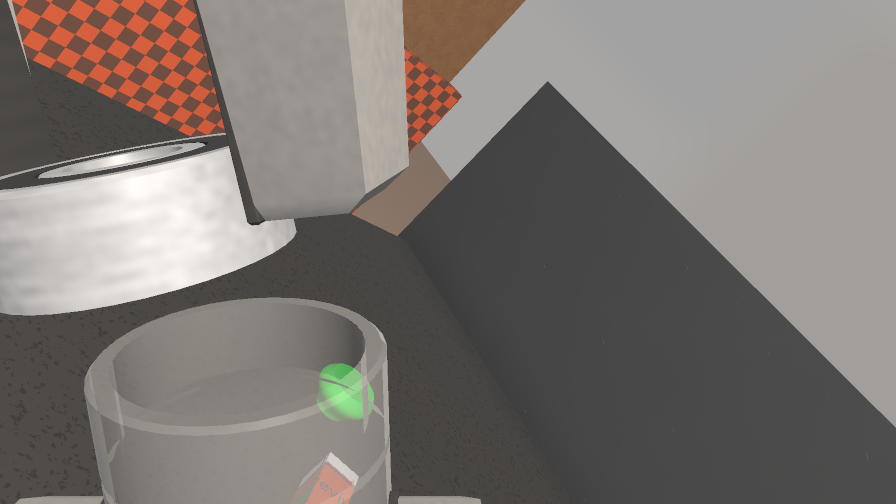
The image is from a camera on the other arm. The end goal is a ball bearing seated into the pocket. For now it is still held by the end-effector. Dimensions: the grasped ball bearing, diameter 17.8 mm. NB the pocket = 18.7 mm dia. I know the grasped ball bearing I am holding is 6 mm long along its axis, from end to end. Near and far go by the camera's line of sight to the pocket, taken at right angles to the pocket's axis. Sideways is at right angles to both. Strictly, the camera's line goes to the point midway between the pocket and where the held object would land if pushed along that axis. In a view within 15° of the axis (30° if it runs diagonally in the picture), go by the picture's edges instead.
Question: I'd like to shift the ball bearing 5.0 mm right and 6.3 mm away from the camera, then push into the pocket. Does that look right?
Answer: No. Tilt the ball bearing's rear end 7.5° right and 5.6° towards the camera, pivoting on its leading end. Then make that move, and slide it straight in.
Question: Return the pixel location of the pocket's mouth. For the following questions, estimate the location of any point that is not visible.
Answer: [242, 350]
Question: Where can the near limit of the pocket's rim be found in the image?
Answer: [255, 411]
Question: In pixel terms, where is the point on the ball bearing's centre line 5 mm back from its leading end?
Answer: [130, 180]
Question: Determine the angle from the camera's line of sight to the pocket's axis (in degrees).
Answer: 64.6°
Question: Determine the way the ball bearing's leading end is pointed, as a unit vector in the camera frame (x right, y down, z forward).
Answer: [0.16, 0.95, 0.28]
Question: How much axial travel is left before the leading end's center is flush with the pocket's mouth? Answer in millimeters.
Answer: 10.1 mm
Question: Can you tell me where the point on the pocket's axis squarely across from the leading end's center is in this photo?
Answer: [229, 223]
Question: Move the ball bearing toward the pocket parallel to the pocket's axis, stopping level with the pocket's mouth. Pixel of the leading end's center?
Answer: [173, 402]
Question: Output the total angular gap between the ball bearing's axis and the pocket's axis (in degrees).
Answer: 9.3°
